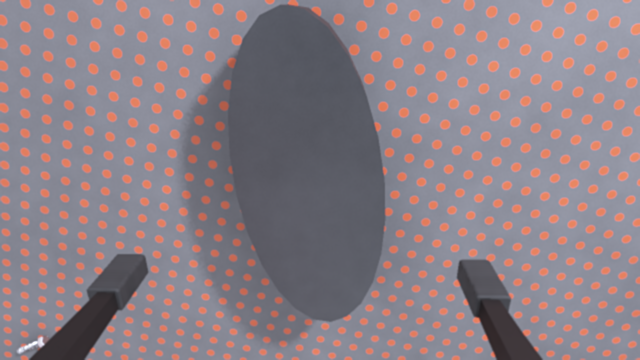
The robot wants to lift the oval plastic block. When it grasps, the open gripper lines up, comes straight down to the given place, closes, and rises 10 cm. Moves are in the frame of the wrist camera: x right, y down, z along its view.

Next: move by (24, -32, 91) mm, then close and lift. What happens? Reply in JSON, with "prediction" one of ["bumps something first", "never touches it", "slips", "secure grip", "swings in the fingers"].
{"prediction": "bumps something first"}

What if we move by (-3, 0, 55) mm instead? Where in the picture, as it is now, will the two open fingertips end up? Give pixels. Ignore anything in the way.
(193, 238) and (409, 241)

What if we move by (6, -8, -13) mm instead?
(151, 245) and (497, 250)
